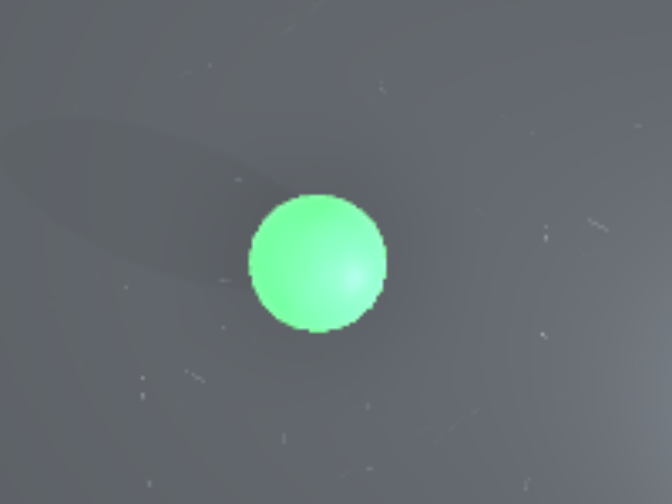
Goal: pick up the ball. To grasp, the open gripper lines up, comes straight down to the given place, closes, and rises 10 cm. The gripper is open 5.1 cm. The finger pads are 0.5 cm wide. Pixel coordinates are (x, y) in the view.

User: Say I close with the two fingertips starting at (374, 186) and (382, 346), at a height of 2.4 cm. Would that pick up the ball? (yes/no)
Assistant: no
